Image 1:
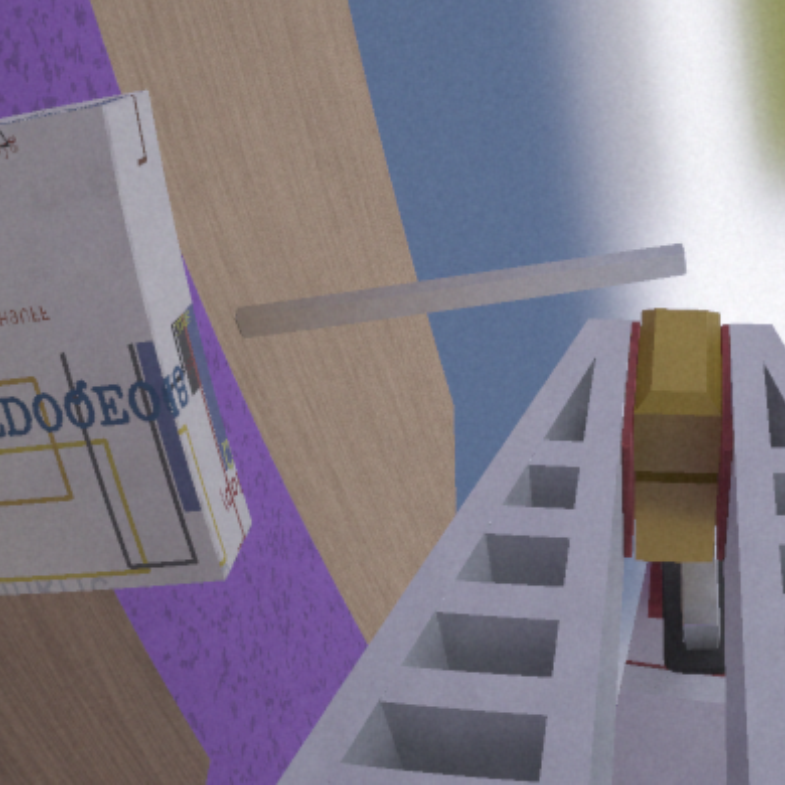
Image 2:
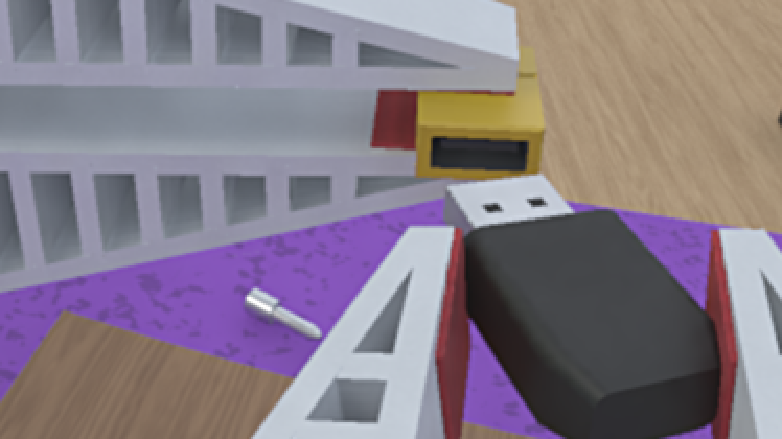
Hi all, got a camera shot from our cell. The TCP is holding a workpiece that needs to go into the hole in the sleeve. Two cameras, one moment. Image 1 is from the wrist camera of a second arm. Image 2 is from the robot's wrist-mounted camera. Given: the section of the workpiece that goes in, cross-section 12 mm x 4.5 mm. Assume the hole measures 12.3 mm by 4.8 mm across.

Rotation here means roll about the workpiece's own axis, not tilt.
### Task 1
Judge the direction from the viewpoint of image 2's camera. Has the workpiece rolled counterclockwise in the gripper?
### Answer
no
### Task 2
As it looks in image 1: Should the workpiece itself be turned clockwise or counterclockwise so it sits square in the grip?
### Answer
clockwise
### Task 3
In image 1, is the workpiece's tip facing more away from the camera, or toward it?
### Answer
toward
